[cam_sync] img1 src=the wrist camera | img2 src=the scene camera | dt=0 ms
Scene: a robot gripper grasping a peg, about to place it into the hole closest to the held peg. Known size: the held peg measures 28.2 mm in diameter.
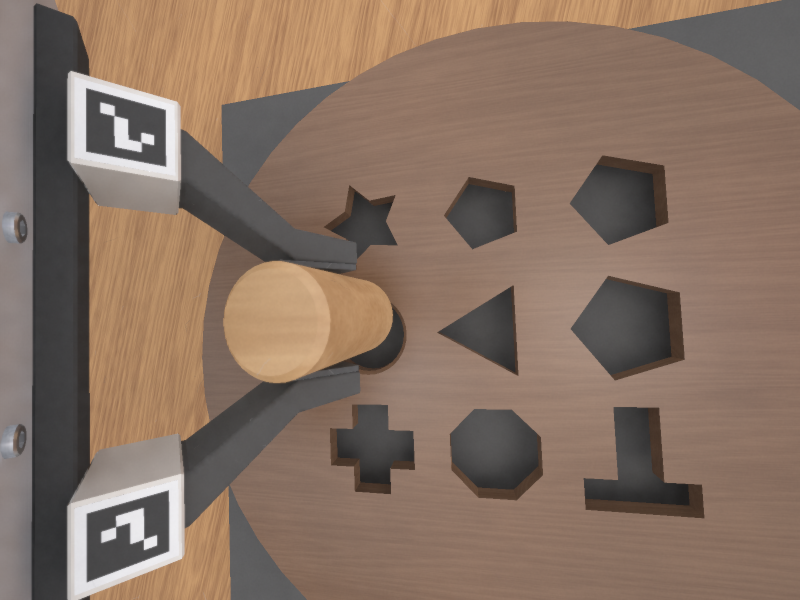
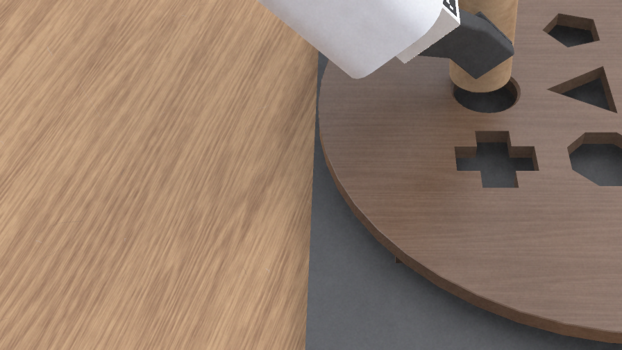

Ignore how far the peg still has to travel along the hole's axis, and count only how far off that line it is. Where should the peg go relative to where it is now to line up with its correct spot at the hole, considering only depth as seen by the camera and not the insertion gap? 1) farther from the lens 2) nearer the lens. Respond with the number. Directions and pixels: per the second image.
2

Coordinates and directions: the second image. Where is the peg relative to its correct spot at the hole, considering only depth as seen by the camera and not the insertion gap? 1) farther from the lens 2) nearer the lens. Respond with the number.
1

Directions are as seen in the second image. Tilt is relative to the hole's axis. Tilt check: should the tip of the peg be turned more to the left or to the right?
left

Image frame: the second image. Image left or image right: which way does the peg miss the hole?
Image left
